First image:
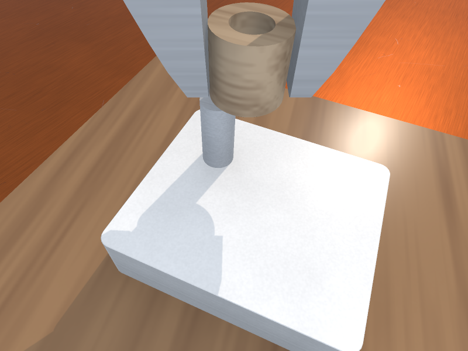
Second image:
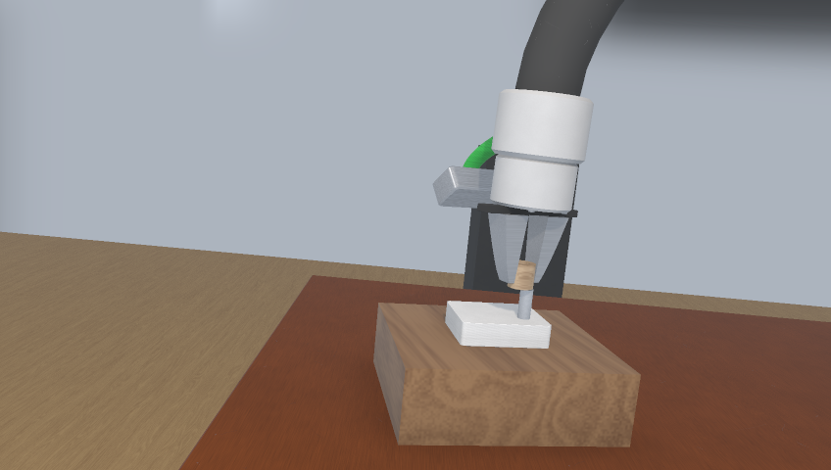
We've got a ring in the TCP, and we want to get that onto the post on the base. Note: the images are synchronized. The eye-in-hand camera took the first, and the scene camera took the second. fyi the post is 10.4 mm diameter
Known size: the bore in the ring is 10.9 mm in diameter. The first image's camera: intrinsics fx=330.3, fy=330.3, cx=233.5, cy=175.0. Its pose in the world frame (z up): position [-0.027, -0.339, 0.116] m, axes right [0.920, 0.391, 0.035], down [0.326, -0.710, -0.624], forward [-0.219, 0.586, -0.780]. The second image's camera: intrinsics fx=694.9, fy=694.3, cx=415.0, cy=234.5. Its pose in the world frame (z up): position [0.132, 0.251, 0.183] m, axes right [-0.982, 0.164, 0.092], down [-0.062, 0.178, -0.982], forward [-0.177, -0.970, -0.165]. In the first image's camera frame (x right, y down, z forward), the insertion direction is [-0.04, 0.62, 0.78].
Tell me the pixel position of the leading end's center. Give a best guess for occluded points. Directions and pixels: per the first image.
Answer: [246, 93]
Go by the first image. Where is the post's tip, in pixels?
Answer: [217, 99]
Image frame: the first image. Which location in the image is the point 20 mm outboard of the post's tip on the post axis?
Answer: [217, 30]
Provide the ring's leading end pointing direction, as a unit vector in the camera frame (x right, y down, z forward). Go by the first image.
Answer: [-0.04, 0.62, 0.78]
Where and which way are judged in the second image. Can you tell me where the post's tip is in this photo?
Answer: [527, 289]
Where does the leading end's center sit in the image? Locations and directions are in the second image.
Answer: [520, 287]
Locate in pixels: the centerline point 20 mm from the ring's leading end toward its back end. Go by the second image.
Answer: [523, 262]
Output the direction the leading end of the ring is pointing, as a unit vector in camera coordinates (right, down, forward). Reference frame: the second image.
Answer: [-0.09, 0.98, 0.17]
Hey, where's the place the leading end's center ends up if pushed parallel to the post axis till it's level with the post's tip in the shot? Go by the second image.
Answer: [519, 289]
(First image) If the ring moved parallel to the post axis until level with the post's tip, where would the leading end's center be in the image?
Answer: [245, 99]
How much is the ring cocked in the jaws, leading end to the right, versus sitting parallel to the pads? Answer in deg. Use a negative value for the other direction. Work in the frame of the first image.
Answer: -2
